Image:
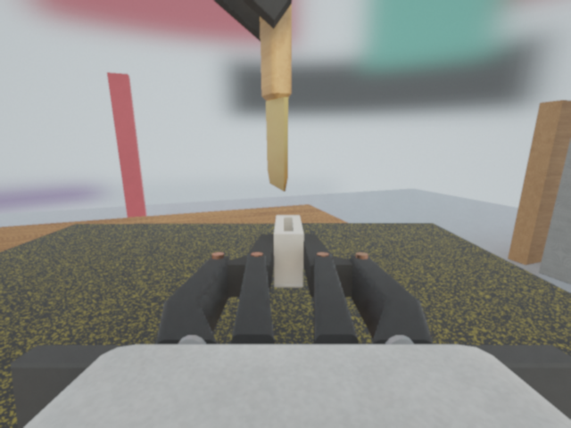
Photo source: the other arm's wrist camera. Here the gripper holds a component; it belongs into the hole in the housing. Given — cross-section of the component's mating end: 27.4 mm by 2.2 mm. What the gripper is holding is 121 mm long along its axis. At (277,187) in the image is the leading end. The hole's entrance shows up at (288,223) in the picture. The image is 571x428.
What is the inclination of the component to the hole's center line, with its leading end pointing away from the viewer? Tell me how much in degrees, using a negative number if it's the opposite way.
4
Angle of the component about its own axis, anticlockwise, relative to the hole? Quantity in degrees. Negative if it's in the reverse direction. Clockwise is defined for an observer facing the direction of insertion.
22
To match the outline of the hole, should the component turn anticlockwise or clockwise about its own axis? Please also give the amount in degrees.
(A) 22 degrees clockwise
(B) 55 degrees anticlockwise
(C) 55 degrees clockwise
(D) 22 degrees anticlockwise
A
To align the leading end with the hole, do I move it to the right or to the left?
Right
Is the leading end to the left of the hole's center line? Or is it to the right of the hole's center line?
Left
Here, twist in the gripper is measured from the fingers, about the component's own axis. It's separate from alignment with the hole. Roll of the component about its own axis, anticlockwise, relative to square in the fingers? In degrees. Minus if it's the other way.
18
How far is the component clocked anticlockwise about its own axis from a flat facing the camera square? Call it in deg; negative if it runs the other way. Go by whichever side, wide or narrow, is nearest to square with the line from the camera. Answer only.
20
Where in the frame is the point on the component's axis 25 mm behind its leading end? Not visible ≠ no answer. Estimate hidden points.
(276,141)
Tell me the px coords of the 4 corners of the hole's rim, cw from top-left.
(283,217), (292,217), (293,231), (283,231)
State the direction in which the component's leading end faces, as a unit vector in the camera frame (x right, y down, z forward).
[0.00, 0.95, 0.31]
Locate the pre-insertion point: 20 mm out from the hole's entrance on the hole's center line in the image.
(288,189)
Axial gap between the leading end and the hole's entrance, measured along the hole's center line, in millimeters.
21.8 mm
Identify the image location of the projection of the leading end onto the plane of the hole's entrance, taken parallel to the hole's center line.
(277,224)
